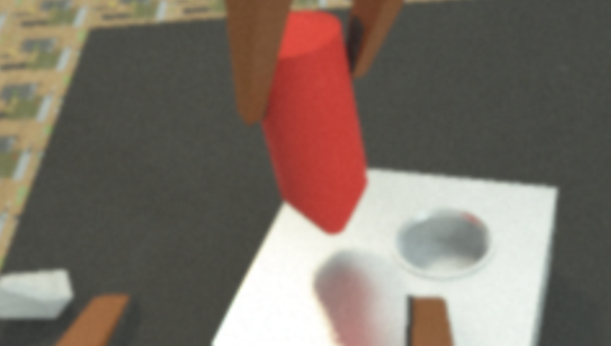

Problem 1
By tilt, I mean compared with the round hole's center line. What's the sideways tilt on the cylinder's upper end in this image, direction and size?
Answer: Left, 3°
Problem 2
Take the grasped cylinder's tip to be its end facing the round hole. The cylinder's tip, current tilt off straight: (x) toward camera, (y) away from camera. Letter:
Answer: x
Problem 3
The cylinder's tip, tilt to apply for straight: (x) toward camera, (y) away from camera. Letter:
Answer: y
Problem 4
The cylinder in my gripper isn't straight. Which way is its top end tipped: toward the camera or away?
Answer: Away from the camera.
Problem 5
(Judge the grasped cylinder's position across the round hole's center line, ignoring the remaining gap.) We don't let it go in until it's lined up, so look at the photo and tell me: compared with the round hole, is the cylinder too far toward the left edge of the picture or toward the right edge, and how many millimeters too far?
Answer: Toward the left edge, 40.5 mm
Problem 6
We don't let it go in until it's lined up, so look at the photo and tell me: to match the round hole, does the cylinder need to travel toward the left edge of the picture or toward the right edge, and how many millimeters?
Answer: Toward the right edge, 40.5 mm
